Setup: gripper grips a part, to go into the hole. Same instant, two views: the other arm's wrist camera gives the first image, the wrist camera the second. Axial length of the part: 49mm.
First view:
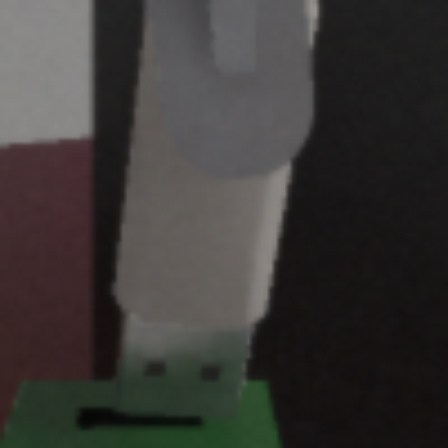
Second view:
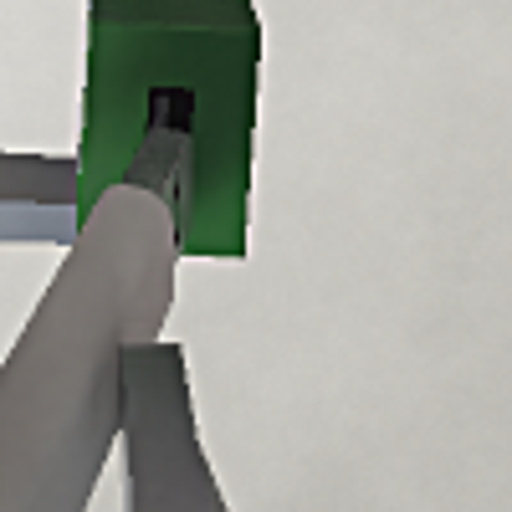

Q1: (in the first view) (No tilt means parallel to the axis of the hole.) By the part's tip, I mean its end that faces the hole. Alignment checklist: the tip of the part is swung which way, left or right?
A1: left
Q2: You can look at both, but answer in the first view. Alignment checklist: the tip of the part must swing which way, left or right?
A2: right
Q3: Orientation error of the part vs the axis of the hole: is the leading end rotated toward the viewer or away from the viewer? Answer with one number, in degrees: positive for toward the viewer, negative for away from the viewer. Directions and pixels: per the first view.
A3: -20
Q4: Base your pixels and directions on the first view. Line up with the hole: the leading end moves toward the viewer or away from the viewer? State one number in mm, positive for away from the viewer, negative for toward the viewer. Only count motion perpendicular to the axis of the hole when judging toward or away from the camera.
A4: -0.4
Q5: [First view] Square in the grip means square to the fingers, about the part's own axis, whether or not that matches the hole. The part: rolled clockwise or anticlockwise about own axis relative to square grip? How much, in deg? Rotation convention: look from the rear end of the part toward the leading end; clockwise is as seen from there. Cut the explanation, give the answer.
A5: anticlockwise, 1 deg
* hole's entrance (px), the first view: (140, 417)
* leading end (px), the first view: (175, 400)
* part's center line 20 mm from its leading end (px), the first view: (200, 228)
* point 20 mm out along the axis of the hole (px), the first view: (140, 212)
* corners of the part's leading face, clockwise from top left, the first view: (114, 380), (233, 387), (237, 421), (113, 414)
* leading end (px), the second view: (171, 178)
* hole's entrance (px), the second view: (168, 142)
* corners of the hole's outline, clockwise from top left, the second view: (149, 86), (194, 88), (187, 198), (141, 195)
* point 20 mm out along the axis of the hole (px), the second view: (182, 247)
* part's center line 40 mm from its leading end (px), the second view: (22, 479)
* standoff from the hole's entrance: 1.4 mm
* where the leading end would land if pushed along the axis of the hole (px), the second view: (170, 172)
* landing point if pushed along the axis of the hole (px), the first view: (175, 415)
